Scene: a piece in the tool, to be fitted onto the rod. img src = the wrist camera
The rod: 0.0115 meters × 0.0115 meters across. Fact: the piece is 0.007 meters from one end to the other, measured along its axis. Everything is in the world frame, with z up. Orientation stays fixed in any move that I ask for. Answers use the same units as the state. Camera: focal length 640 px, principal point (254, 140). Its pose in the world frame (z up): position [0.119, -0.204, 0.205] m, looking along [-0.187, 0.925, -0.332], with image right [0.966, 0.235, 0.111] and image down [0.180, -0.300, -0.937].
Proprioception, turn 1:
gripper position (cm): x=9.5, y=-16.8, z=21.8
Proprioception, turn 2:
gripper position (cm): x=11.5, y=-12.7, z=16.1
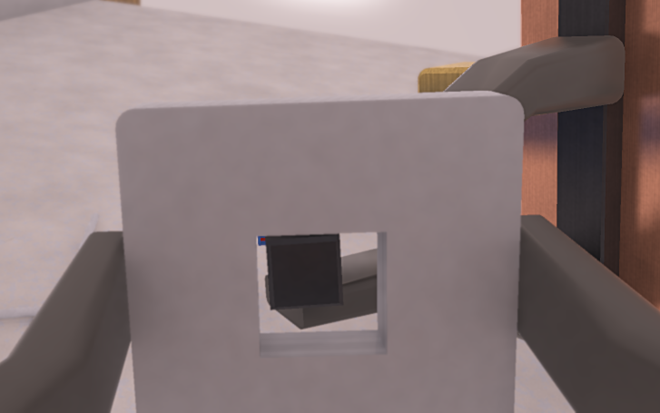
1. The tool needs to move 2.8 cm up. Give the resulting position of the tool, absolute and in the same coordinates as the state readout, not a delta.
x=11.5, y=-12.7, z=18.9
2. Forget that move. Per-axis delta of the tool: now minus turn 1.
x=2.0, y=4.1, z=-5.7
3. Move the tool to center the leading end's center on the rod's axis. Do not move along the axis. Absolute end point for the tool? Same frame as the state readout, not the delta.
x=11.5, y=-12.8, z=15.7
